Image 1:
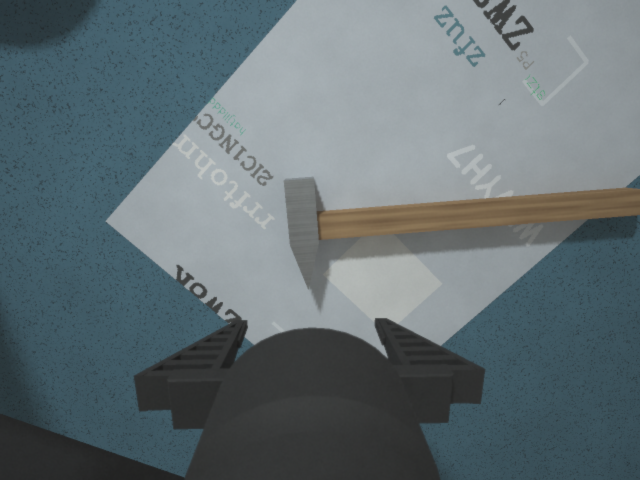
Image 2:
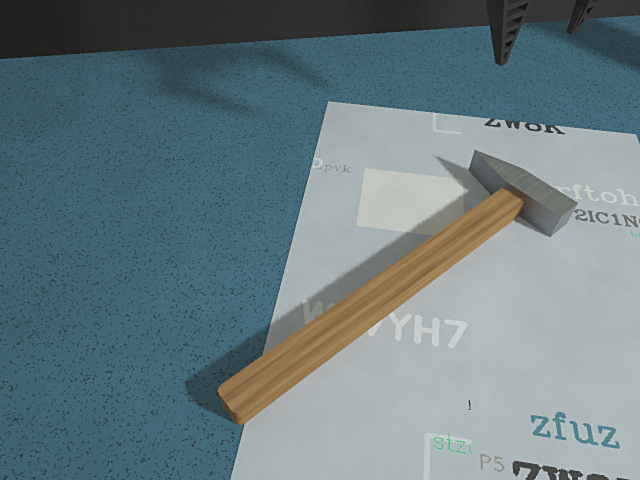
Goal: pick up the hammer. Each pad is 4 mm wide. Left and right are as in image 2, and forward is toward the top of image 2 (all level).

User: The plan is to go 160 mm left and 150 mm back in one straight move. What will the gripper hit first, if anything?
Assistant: Nothing
